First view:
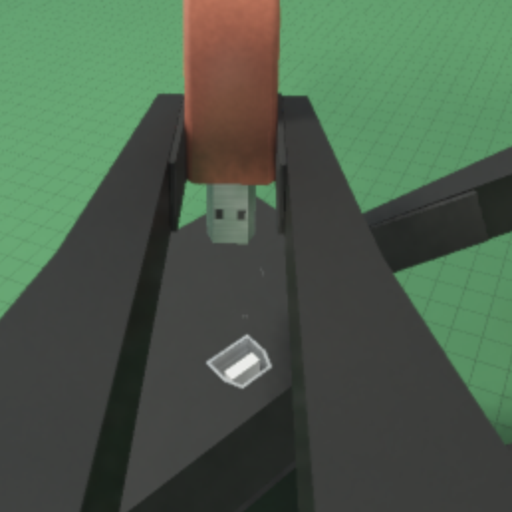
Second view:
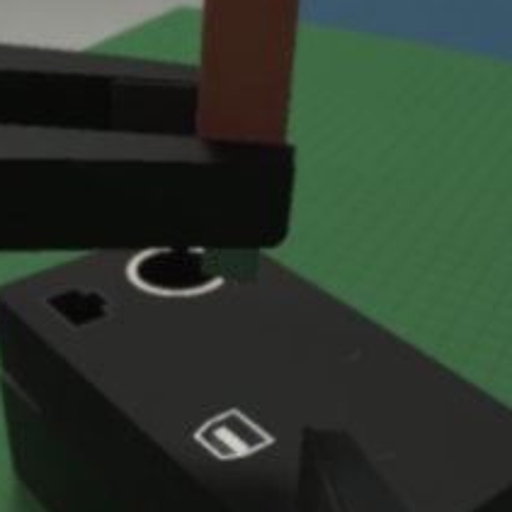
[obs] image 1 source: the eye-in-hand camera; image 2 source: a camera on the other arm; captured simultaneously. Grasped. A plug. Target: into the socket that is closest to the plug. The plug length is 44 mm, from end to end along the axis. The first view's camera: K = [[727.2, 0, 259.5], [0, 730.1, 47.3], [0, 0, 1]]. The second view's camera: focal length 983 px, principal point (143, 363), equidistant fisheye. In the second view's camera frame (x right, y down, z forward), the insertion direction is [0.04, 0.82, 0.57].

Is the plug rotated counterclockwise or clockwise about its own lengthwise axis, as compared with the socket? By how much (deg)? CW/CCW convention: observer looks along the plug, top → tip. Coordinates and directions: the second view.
39 deg clockwise

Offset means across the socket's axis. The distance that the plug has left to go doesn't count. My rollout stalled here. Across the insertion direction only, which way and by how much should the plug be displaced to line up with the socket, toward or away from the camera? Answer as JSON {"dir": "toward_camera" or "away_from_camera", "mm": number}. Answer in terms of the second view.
{"dir": "away_from_camera", "mm": 1}

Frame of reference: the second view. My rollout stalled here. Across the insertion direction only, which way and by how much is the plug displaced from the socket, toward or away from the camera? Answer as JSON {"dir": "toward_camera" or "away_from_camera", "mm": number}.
{"dir": "toward_camera", "mm": 1}

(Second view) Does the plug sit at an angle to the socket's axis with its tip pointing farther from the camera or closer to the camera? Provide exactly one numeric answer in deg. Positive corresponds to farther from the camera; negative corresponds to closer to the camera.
+5

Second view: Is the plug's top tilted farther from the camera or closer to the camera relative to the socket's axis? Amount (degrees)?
5 deg closer

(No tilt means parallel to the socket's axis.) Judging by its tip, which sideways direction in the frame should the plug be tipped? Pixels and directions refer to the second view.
Right
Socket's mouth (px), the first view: (241, 362)
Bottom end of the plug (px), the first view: (231, 231)
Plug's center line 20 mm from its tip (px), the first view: (231, 123)
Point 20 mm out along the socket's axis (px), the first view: (232, 278)
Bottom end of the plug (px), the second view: (228, 264)
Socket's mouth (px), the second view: (231, 436)
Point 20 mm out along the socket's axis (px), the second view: (233, 326)
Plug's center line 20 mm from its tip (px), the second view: (239, 132)
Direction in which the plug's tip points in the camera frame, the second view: [-0.02, 0.76, 0.65]
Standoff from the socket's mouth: 31 mm
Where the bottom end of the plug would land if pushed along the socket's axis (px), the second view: (226, 439)
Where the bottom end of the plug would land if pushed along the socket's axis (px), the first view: (246, 365)
